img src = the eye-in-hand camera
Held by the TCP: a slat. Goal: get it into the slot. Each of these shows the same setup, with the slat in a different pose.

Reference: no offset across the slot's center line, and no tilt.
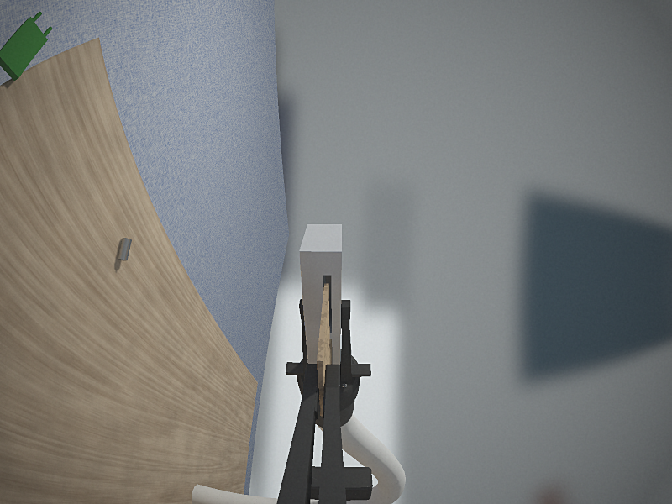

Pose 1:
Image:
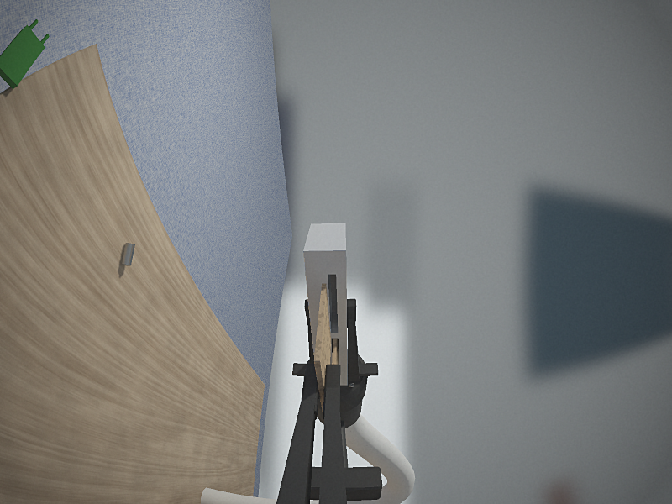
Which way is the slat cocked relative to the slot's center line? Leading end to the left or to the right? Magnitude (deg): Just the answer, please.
0°
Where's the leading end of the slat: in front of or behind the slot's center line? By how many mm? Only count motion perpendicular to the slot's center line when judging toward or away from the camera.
1 mm behind
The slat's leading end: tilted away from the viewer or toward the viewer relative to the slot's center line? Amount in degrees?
0°
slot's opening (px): (333, 305)
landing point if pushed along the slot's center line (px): (327, 307)
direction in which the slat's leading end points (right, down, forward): [0.01, -0.45, 0.90]

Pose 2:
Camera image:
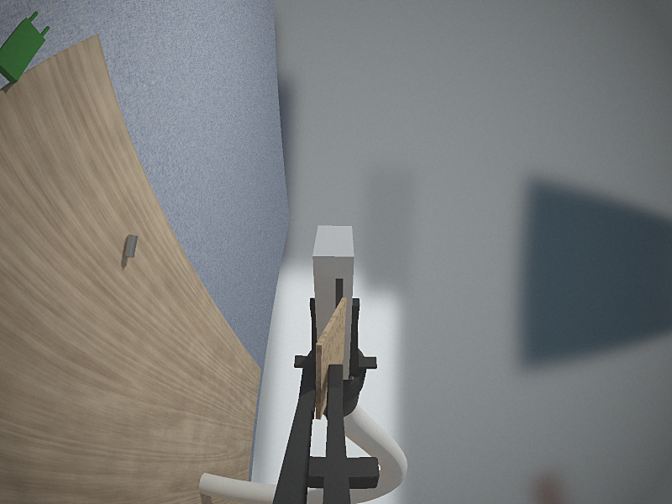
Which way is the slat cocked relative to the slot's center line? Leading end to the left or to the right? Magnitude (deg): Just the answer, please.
11° right
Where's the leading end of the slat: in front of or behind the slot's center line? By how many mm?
6 mm behind
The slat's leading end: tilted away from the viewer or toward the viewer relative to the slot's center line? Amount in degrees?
18° away
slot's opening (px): (339, 307)
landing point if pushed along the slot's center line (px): (342, 314)
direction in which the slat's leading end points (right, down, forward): [0.21, -0.19, 0.96]

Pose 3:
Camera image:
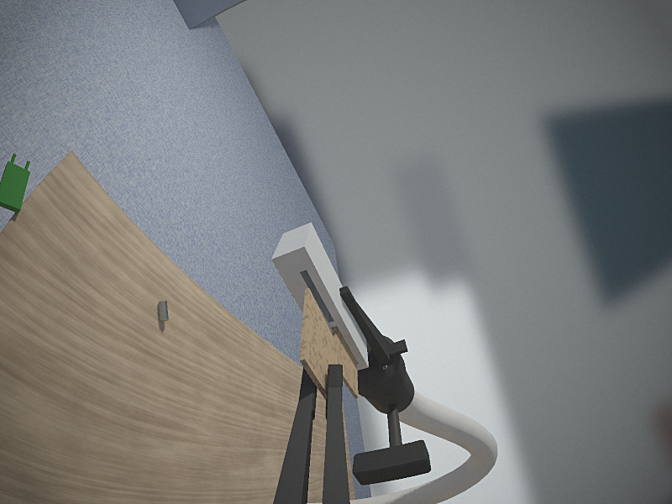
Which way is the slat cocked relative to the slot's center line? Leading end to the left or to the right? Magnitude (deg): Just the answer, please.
3° left
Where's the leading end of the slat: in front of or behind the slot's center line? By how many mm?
2 mm in front
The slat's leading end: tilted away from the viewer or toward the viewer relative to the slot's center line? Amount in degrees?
4° away
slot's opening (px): (317, 298)
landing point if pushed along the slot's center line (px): (323, 296)
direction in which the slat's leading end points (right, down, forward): [-0.05, -0.39, 0.92]

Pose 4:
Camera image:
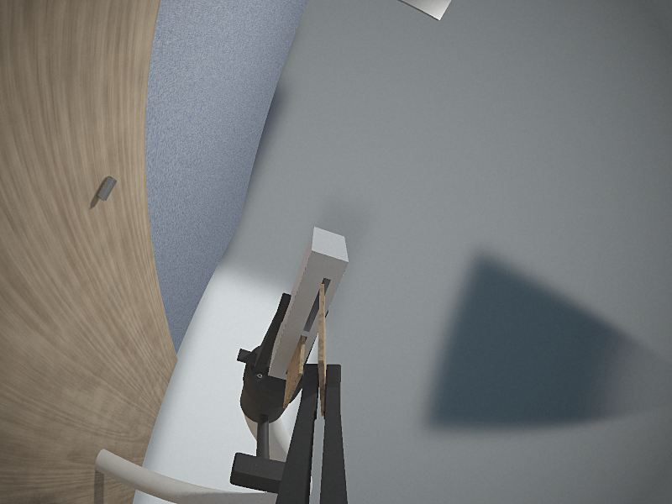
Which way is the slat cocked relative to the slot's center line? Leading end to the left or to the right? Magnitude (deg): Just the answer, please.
0°
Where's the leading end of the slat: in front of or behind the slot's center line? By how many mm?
7 mm in front
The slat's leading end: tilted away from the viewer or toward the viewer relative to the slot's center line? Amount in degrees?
1° toward
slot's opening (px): (316, 306)
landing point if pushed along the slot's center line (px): (322, 298)
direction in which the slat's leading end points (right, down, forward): [-0.03, -0.43, 0.90]

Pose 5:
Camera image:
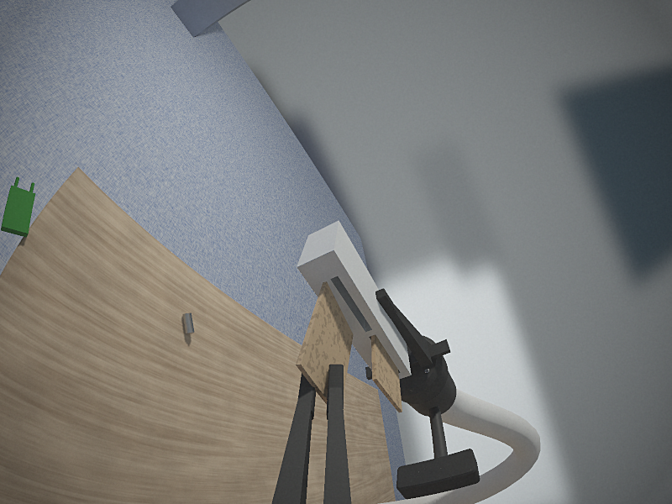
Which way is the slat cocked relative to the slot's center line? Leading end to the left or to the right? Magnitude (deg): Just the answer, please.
5° right
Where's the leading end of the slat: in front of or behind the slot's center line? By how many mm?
2 mm behind
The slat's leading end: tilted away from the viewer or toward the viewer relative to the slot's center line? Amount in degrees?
3° toward
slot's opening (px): (352, 306)
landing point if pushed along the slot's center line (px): (339, 307)
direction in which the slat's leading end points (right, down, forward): [0.16, -0.50, 0.85]

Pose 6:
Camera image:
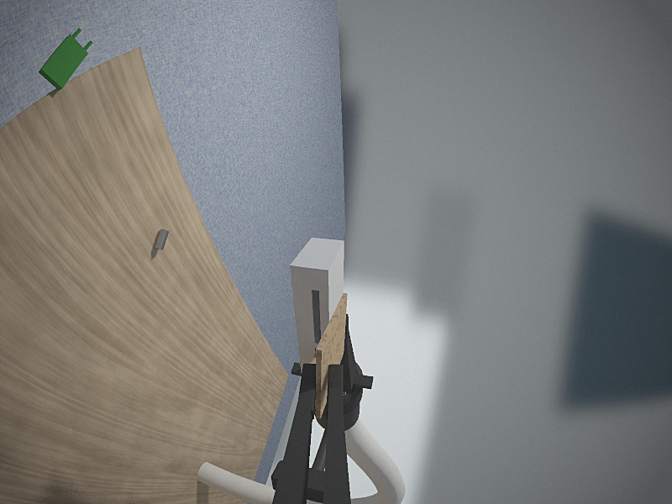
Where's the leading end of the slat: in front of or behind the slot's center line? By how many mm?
10 mm in front
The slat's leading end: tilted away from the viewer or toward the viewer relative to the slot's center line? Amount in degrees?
10° away
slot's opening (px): (316, 319)
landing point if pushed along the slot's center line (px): (345, 318)
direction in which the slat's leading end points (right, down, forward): [0.22, -0.27, 0.94]

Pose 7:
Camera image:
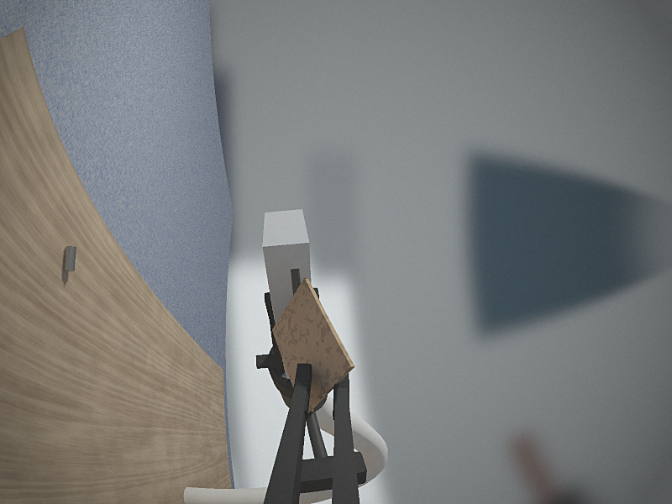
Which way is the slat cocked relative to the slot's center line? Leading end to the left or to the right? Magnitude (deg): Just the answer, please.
13° left
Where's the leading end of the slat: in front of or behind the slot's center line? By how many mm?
1 mm behind
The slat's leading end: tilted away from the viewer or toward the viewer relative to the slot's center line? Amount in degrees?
6° toward
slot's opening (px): (297, 300)
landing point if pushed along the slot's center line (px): (288, 303)
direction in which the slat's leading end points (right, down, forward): [-0.40, -0.58, 0.71]
